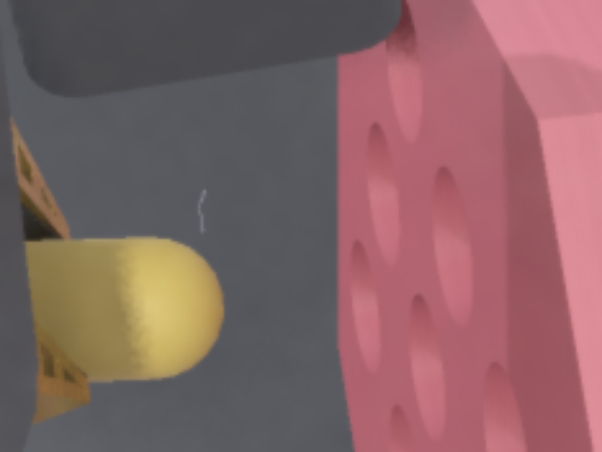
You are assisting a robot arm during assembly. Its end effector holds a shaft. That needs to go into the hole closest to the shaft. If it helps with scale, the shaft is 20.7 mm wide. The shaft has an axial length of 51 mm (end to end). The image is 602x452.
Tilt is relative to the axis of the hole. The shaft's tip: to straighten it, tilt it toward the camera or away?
Away, by 4.0°.
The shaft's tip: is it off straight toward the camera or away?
Toward, by 4.0°.
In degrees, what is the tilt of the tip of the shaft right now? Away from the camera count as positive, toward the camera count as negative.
-4.0°
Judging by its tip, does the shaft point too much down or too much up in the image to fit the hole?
down
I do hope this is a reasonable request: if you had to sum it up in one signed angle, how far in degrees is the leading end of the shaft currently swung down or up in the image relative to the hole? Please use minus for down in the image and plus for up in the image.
-5.2°
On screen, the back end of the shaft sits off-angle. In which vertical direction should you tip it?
Down
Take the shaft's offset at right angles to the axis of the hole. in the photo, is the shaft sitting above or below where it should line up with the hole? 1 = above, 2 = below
2
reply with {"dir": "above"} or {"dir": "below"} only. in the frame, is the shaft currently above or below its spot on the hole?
{"dir": "below"}
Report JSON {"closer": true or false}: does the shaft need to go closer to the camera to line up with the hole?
{"closer": false}
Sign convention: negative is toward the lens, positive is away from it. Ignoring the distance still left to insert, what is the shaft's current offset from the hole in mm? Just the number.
-3
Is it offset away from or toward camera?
Toward
